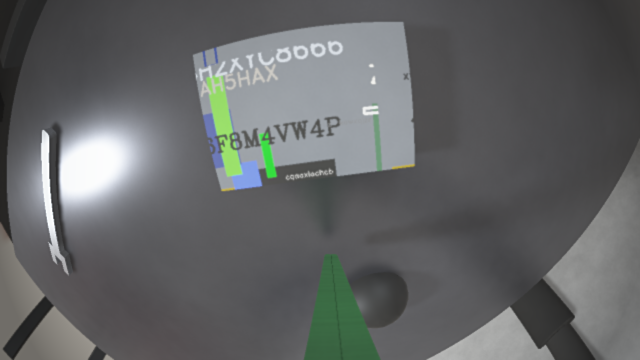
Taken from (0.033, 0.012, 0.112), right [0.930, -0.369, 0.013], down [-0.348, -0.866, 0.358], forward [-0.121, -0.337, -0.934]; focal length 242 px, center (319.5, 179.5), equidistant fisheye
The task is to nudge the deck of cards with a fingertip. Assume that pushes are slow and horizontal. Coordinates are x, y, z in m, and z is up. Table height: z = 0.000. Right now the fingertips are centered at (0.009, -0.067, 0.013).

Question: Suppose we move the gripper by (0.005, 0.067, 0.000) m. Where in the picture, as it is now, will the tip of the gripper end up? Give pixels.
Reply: (284, 135)

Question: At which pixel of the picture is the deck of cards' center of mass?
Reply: (306, 104)

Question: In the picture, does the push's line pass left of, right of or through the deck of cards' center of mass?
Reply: Left of it

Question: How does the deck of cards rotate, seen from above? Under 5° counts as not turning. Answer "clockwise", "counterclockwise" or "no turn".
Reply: clockwise
